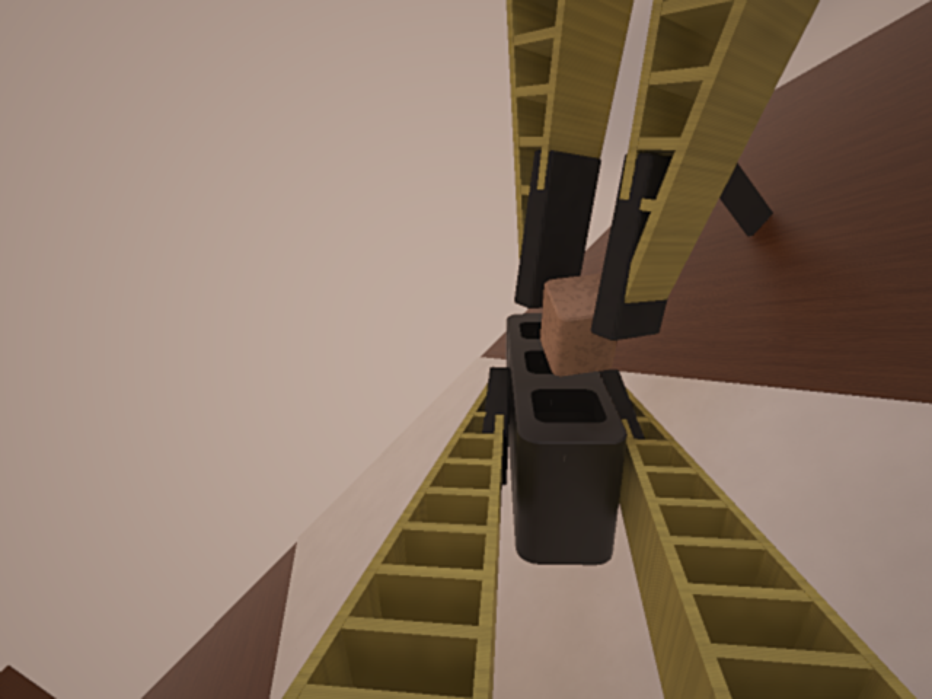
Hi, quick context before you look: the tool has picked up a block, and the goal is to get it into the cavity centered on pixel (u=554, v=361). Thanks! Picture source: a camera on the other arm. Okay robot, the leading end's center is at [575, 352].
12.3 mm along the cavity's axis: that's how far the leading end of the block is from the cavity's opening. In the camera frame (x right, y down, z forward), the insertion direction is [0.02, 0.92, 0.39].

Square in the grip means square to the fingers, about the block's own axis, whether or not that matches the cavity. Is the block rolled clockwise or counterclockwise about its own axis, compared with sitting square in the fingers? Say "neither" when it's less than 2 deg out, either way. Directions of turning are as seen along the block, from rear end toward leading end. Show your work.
Across its leading end, its midline runs from [548, 356] to [602, 349]
Square in the fingers, that would run from [555, 366] to [594, 340]
So it's rolled about 30° clockwise
Final answer: clockwise
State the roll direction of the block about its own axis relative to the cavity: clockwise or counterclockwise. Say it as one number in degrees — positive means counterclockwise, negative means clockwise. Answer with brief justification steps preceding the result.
Across its leading end, its midline runs from [548, 356] to [602, 349]
Matched to the cavity, that would run from [547, 353] to [603, 352]
So it's rolled about 10° counterclockwise
Final answer: 10
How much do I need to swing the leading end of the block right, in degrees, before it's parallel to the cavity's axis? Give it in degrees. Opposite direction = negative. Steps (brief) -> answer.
Leading end at [575, 352]
20 mm back along its center line: [583, 295]
If it were straight, that would be at [579, 282]
The difference has a component of 3.6 px right
At about 4.03 px/mm, that's 3.6 / 4.03 = 0.9 mm
Its rear end leans asin(0.9 / 20) = 3° that way, so its leading end points left
Final answer: 3
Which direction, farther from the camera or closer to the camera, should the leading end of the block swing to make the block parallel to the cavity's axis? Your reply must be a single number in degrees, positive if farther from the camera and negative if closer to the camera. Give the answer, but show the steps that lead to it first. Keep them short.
If it were straight, the block would be seen about 67° from end-on
It's seen about 46° from end-on
Its rear end leans 67 - 46 = 21° closer to the camera, so its leading end points farther from the camera
Final answer: -21
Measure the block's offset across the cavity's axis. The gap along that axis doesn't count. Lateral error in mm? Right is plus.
6.0 mm
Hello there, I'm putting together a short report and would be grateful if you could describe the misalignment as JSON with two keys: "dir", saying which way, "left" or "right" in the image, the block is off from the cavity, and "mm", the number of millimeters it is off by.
{"dir": "right", "mm": 6.0}
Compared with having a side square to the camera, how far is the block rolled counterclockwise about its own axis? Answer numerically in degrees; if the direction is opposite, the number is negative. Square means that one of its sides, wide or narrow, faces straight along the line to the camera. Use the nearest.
23
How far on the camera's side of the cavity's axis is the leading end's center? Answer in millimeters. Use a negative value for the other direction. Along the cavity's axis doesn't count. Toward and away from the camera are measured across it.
20.6
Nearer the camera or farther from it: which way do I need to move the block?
Farther from it.
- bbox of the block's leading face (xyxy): [541, 330, 611, 376]
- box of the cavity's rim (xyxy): [523, 349, 588, 374]
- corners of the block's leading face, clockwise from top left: [541, 338], [593, 330], [611, 368], [555, 376]
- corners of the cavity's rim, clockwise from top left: [523, 350], [578, 349], [588, 374], [527, 374]
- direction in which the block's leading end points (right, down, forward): [0.05, 0.71, 0.70]
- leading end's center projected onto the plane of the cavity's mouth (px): [572, 392]
